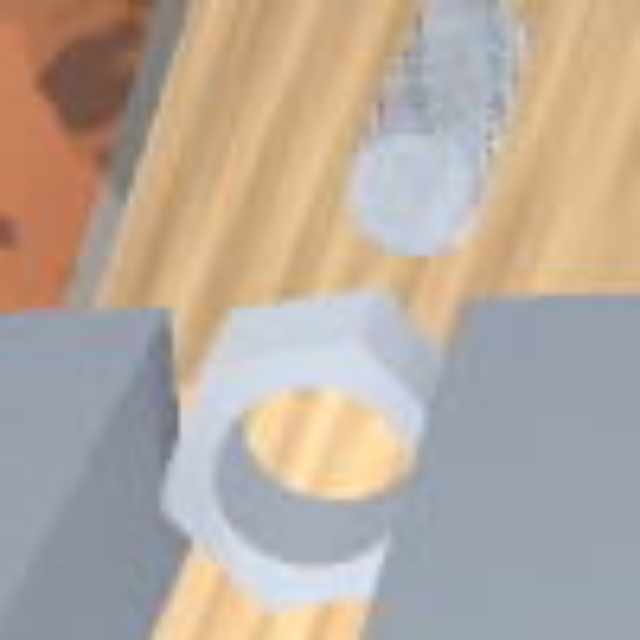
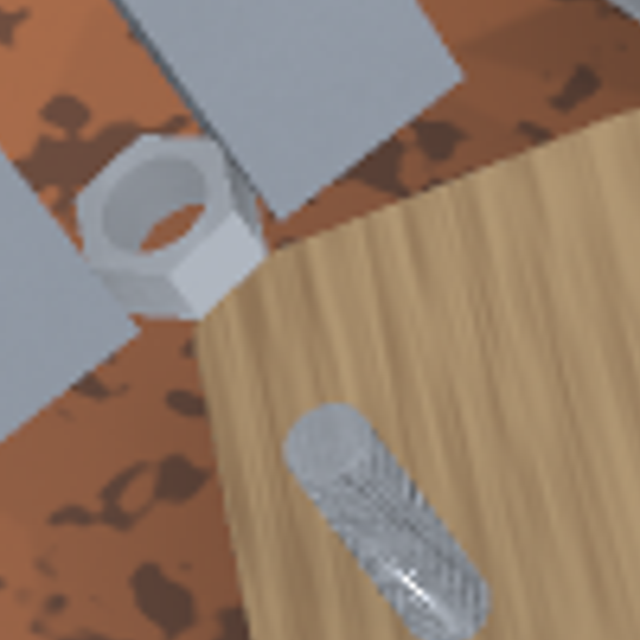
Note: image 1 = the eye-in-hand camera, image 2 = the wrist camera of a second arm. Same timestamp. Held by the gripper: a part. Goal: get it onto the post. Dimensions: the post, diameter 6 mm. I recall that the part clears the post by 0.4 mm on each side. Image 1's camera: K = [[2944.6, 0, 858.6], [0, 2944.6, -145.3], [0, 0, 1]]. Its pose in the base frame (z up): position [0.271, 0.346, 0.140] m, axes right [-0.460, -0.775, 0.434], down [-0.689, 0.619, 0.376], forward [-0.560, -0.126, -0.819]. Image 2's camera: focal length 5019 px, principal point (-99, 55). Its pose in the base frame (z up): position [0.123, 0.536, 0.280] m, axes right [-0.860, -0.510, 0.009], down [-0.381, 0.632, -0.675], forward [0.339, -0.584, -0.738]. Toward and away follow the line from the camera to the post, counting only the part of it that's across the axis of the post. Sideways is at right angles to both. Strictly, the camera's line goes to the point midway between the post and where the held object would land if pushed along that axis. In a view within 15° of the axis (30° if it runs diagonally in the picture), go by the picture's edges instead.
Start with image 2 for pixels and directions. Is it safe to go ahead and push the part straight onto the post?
Yes. It's lined up and straight, so push it straight on.
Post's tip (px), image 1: (409, 197)
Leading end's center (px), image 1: (334, 414)
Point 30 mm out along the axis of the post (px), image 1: (289, 521)
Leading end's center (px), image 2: (188, 251)
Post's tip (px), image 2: (325, 441)
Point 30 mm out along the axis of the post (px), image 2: (129, 177)
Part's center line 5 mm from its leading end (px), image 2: (154, 205)
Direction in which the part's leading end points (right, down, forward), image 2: [0.44, 0.57, 0.69]
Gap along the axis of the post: 21.8 mm
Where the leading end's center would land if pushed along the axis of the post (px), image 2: (327, 439)
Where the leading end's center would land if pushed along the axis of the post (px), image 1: (414, 197)
